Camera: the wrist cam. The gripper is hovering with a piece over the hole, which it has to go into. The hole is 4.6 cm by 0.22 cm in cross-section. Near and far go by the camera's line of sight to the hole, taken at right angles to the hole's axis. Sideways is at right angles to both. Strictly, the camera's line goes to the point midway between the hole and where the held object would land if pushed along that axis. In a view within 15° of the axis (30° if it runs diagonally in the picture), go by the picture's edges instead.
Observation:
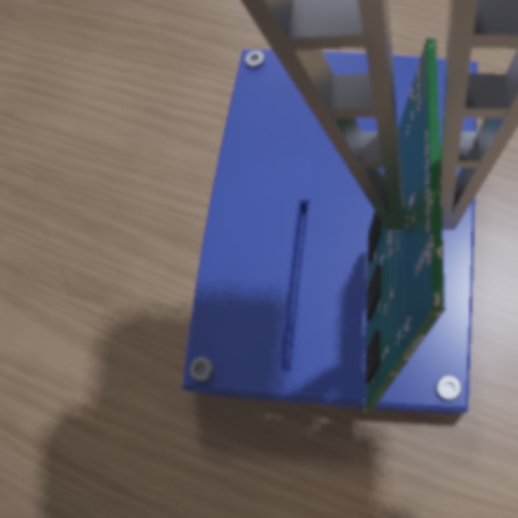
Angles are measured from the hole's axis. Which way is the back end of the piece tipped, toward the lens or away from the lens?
Away from the lens

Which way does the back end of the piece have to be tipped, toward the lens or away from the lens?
Toward the lens

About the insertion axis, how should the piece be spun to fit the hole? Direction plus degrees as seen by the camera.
CW 2.9°

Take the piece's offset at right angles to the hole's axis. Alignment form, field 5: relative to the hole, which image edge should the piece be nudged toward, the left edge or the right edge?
Left edge

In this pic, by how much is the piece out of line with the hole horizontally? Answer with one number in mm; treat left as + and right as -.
-14.8 mm

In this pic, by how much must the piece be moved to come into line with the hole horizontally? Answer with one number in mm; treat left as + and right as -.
+14.8 mm

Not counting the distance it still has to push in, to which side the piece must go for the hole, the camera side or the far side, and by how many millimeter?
To the far side, 17.9 mm.

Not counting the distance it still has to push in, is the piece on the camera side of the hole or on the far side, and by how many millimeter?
On the camera side, 17.9 mm.

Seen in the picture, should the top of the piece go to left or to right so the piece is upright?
left

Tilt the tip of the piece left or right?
Right

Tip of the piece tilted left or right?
Left
